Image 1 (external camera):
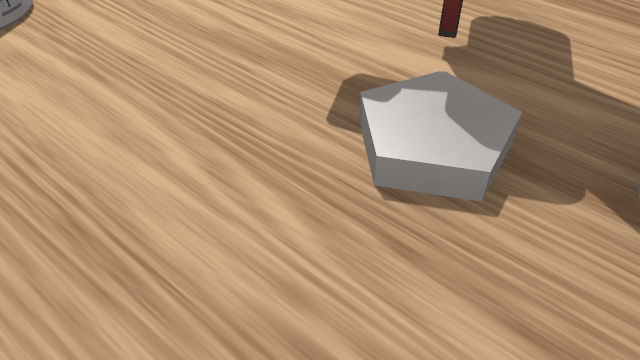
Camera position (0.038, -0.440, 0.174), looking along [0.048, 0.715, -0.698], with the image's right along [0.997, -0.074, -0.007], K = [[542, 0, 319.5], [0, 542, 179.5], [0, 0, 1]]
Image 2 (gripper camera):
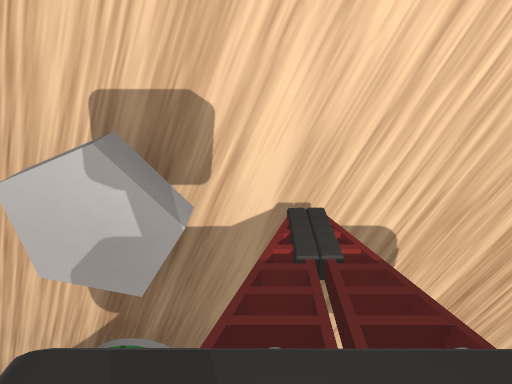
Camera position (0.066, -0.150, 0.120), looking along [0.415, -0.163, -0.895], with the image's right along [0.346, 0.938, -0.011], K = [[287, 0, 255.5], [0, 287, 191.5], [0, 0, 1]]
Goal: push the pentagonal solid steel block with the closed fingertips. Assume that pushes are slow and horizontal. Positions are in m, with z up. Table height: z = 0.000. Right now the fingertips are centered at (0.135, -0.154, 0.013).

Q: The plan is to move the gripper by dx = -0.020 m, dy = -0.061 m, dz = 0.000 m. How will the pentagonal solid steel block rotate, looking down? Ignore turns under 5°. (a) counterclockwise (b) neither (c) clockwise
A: b
